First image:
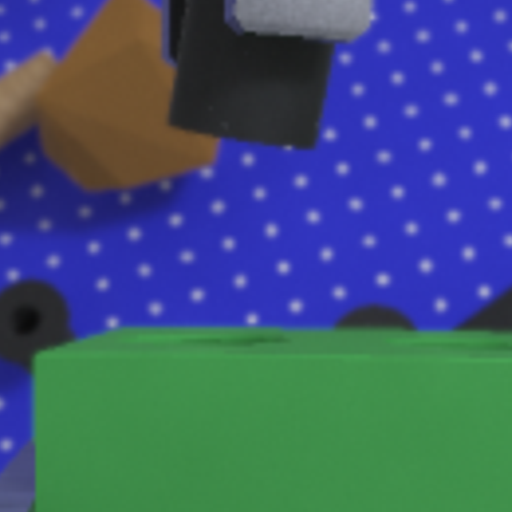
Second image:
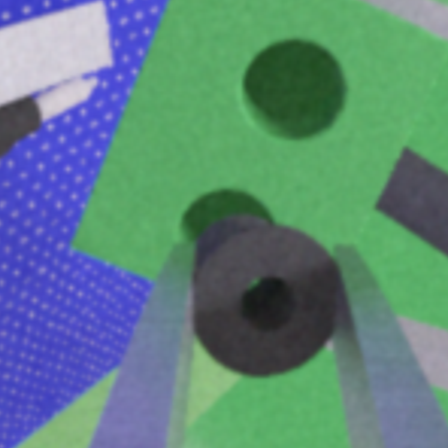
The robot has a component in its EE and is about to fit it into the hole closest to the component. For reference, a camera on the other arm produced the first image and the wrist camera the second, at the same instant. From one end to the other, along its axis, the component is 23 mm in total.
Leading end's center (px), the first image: (241, 135)
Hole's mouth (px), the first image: (202, 338)
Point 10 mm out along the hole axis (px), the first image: (202, 263)
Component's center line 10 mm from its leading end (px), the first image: (254, 60)
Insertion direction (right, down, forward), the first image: [-0.02, 0.99, 0.17]
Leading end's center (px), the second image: (239, 265)
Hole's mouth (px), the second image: (226, 237)
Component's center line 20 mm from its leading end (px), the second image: (265, 299)
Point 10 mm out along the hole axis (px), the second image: (225, 253)
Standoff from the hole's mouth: 27 mm
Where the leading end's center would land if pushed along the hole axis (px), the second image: (239, 219)
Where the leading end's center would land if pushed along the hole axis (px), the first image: (238, 339)
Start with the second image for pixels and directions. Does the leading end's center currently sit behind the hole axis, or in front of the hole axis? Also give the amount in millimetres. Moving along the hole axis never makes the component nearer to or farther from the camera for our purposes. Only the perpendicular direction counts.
In front, 4 mm
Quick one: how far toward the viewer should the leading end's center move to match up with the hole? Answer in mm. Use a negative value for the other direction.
-4
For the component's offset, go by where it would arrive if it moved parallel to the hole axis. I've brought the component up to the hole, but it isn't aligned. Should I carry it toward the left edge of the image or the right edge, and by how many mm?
The left edge, 3 mm
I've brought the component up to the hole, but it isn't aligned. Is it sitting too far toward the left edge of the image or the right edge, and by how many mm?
The right edge, 3 mm
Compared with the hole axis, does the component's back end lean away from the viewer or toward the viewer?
Toward
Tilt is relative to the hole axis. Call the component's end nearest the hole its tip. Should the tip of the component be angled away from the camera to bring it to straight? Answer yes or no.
no
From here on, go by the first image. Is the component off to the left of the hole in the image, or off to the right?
It's off to the right.
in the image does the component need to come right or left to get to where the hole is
left
